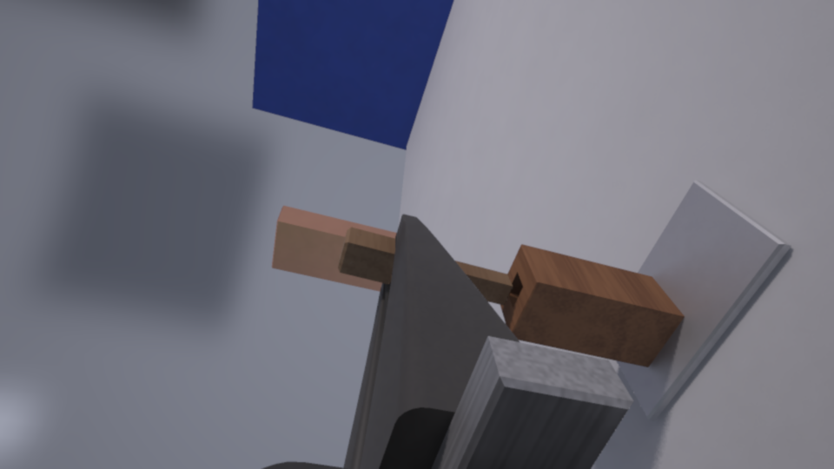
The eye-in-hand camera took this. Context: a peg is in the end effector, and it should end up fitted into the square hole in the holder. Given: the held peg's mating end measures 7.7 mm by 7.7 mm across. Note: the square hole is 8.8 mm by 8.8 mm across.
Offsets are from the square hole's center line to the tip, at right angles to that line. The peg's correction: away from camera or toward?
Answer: Toward the camera.
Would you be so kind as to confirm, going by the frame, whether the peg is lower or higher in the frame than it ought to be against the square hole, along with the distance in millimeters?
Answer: Lower, 0.7 mm
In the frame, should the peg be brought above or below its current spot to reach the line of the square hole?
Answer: Above
